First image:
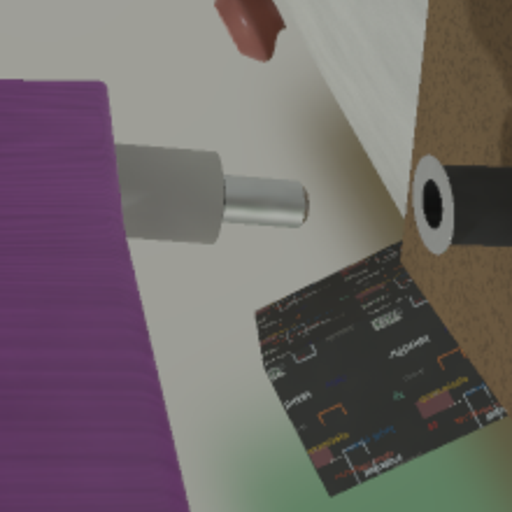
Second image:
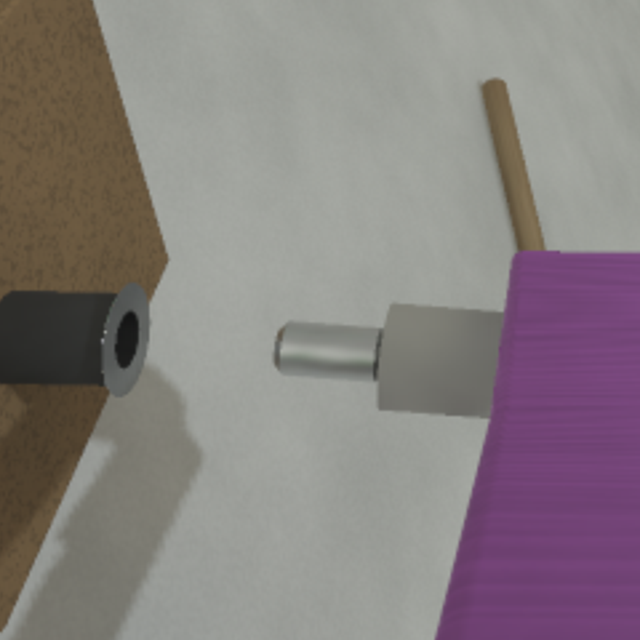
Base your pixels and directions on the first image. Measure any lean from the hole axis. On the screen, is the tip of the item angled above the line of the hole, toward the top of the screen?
No
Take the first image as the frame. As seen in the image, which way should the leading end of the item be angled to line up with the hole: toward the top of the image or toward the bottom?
top
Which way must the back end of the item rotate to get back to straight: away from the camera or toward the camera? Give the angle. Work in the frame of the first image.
Away from the camera, 2°
